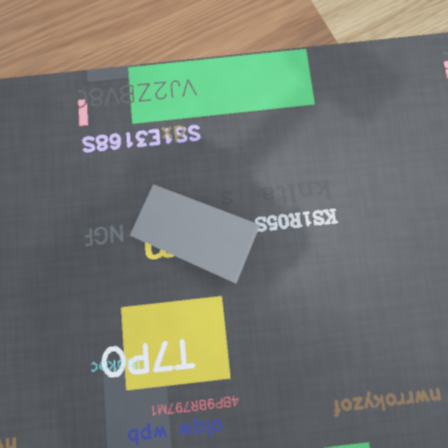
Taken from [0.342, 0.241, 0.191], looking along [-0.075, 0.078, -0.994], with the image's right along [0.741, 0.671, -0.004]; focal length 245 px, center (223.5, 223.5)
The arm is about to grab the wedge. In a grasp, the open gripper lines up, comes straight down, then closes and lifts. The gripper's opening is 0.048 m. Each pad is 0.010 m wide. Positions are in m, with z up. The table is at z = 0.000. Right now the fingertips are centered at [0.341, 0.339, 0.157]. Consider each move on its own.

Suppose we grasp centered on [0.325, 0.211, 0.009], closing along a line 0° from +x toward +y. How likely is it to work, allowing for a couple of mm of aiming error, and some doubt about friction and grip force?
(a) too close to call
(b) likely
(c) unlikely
c

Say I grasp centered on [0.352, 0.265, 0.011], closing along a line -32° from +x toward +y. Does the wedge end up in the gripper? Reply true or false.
false
